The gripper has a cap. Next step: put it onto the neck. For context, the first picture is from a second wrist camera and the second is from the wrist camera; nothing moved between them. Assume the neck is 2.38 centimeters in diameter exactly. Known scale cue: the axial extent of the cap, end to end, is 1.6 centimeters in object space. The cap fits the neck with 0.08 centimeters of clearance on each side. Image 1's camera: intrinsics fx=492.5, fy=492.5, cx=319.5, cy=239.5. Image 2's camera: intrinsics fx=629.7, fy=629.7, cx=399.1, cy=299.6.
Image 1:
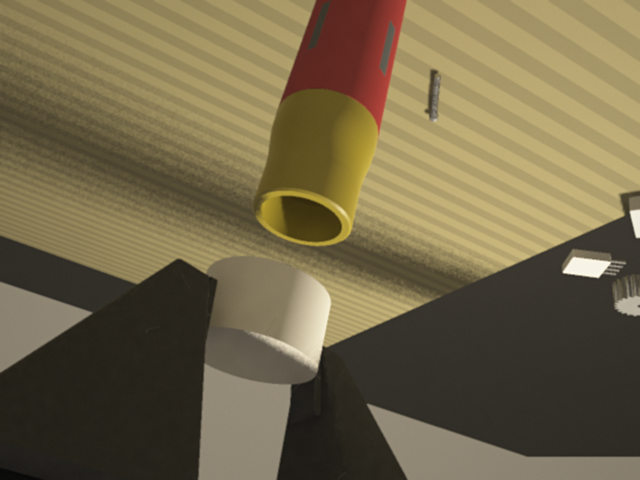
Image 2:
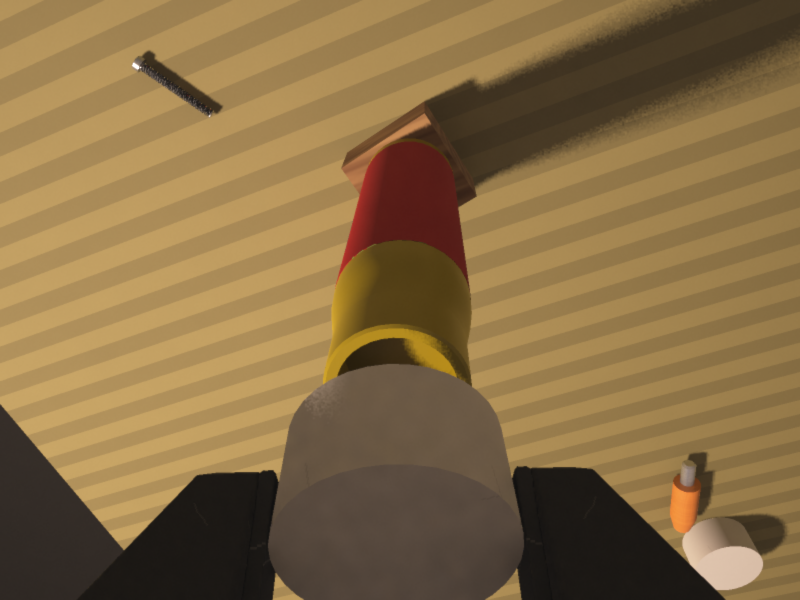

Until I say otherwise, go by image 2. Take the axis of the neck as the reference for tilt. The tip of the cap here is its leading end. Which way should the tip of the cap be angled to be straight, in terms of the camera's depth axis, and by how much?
Away from the camera, 4°

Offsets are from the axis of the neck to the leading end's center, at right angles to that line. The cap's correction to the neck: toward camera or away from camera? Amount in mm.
Away from camera, 4.2 mm.

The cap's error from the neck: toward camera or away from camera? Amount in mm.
Toward camera, 4.2 mm.
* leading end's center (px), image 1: (268, 290)
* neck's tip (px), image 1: (301, 220)
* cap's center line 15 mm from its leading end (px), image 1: (250, 354)
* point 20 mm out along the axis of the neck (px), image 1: (279, 298)
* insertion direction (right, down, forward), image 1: [0.21, -0.85, 0.48]
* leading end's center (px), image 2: (395, 446)
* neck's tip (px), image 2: (397, 389)
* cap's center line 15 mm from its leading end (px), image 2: (396, 545)
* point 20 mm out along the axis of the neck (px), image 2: (391, 481)
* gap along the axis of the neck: 17.8 mm
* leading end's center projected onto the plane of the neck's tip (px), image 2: (399, 368)
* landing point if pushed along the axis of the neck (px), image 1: (288, 223)
